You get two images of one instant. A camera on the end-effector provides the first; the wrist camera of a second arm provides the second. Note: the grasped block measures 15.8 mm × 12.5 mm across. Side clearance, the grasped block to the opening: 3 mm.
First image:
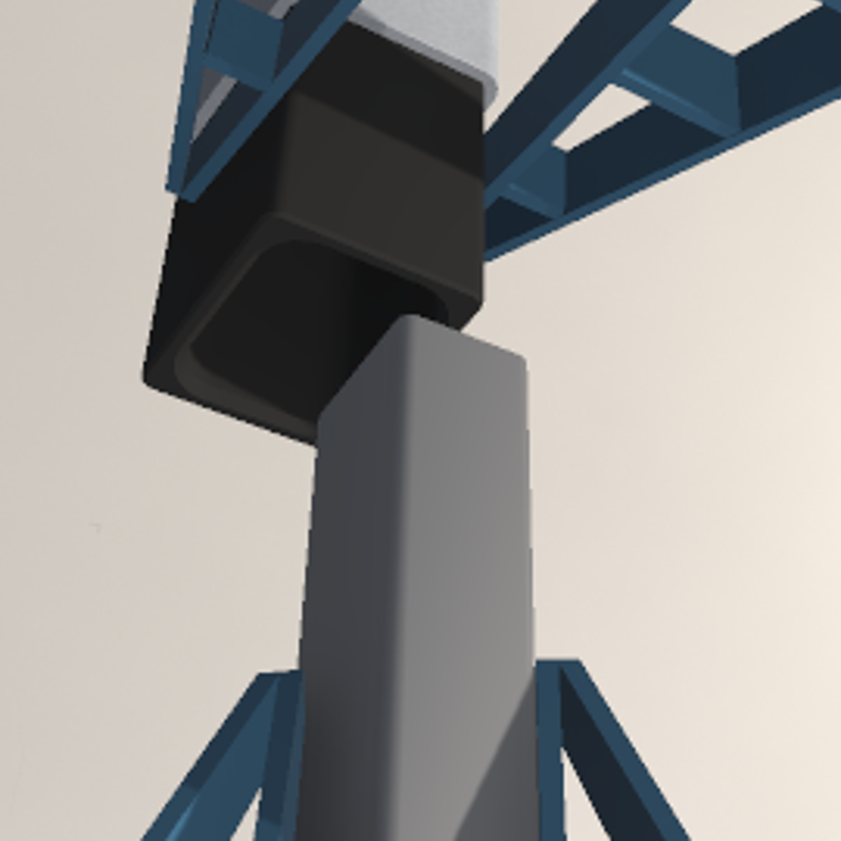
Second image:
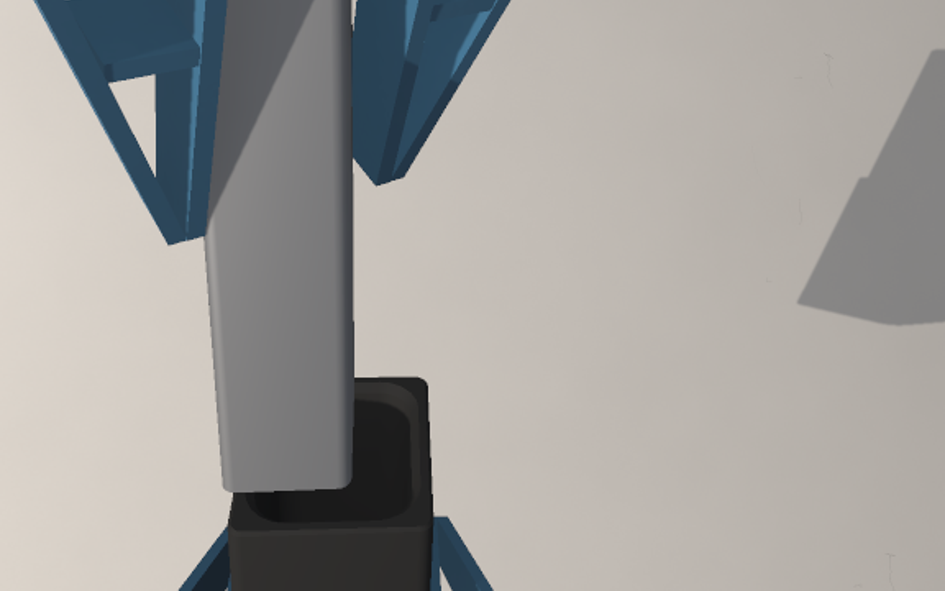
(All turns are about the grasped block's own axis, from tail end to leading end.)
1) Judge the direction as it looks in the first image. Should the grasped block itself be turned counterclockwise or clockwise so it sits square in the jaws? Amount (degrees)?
31 degrees counterclockwise
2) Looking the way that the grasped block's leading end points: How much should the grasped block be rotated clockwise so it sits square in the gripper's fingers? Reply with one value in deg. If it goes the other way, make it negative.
-31
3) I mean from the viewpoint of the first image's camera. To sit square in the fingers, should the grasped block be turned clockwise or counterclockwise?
counterclockwise
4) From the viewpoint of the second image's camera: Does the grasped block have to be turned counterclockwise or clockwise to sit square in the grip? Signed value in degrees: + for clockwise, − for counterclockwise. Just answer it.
-31
